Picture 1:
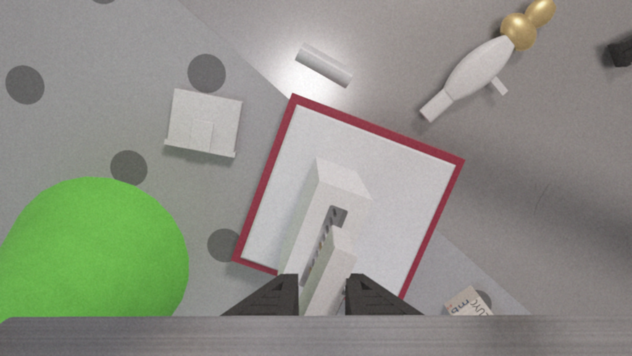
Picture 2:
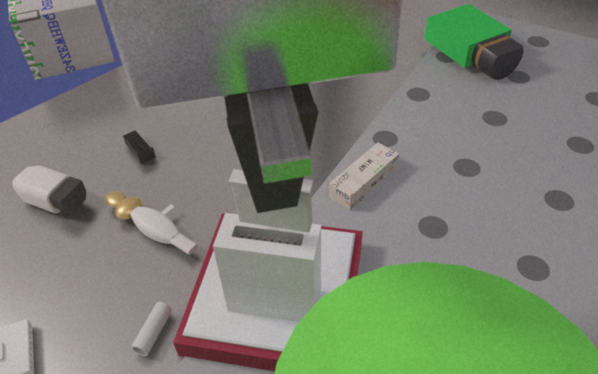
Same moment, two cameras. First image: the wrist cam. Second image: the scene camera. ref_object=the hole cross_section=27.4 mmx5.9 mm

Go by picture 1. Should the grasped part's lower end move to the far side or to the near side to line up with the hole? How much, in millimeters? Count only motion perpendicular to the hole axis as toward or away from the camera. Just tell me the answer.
3.4 mm to the near side

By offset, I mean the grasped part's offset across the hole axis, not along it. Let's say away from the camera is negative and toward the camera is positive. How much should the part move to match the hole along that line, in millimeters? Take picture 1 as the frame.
+3.4 mm

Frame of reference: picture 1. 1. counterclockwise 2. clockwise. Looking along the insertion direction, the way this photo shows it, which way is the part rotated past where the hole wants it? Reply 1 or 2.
2

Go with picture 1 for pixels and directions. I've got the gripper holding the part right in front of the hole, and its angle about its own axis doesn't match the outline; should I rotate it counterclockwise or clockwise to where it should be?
Rotate it 2° counterclockwise.

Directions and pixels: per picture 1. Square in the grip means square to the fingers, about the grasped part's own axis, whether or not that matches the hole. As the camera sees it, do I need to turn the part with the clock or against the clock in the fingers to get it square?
against

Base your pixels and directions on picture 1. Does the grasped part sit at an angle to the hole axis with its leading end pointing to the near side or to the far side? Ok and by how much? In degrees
1° to the far side

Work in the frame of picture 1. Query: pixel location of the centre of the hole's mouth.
(322, 248)

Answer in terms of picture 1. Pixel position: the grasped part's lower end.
(322, 269)

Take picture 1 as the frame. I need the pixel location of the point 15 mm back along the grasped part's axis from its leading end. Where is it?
(322, 291)

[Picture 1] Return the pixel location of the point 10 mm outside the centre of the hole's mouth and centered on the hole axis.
(324, 261)

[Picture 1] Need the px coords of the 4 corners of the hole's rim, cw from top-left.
(330, 204), (348, 210), (315, 291), (298, 285)

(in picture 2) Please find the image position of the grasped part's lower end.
(275, 221)

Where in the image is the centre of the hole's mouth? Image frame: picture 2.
(267, 235)

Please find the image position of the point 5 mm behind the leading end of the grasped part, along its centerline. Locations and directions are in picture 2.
(274, 213)

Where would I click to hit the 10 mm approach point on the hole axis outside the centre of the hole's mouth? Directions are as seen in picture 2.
(265, 218)

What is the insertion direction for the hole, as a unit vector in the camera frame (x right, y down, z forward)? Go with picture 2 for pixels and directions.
[0.03, 0.70, 0.72]

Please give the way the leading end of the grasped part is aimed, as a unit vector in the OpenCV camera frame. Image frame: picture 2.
[0.05, 0.67, 0.74]

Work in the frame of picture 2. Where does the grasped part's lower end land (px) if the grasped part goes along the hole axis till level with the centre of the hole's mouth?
(276, 235)

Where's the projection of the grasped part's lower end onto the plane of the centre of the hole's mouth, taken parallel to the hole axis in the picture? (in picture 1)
(321, 259)
